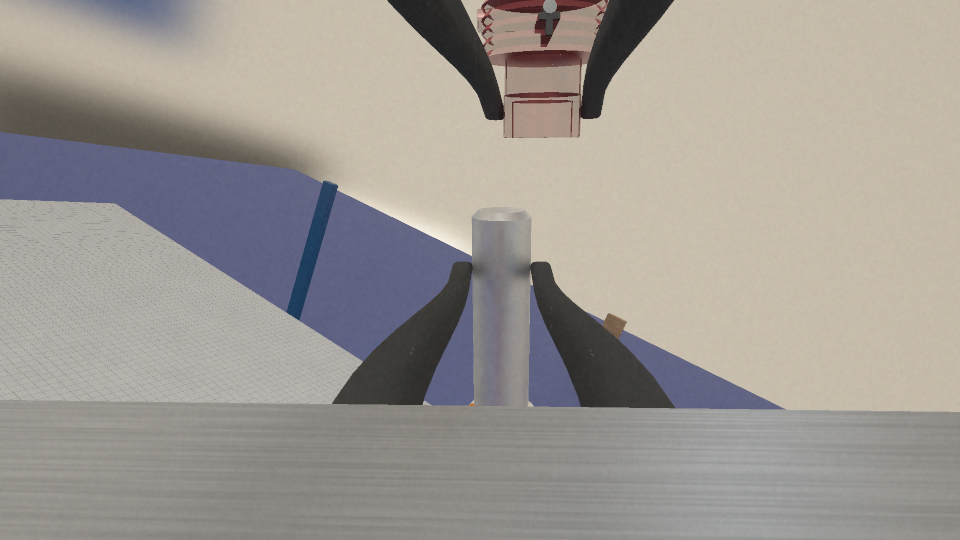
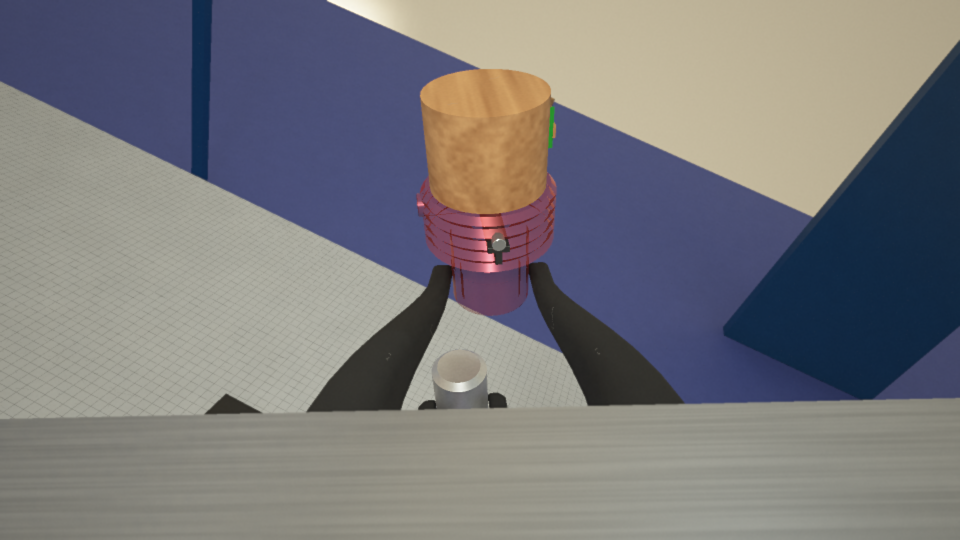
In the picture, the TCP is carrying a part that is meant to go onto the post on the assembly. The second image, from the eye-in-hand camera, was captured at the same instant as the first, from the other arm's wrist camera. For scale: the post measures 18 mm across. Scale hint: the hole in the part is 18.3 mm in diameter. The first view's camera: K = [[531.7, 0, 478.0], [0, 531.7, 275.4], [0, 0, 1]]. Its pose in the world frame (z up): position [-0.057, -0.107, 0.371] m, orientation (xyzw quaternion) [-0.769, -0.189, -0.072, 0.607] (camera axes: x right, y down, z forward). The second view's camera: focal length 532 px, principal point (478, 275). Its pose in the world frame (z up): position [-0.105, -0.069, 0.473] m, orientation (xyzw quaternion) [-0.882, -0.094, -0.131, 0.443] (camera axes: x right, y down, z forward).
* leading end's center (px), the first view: (541, 137)
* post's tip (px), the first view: (501, 209)
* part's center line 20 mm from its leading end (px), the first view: (542, 68)
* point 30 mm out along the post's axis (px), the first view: (501, 105)
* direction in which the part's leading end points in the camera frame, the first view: [0.01, 0.97, 0.25]
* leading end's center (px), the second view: (490, 290)
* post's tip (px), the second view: (458, 365)
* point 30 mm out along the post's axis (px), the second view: (452, 296)
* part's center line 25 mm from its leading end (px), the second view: (489, 224)
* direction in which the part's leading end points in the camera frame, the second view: [0.04, 0.77, 0.64]
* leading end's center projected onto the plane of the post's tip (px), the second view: (492, 336)
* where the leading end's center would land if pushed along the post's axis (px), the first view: (540, 205)
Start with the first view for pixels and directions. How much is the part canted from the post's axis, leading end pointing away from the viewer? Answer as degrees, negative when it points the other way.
0
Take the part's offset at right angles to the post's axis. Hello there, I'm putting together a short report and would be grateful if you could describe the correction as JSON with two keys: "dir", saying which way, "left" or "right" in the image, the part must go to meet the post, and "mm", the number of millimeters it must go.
{"dir": "left", "mm": 12}
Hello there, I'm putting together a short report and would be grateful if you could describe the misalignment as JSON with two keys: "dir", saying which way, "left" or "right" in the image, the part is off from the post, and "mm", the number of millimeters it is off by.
{"dir": "right", "mm": 12}
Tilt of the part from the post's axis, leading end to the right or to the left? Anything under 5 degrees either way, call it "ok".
ok
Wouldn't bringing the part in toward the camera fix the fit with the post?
Yes
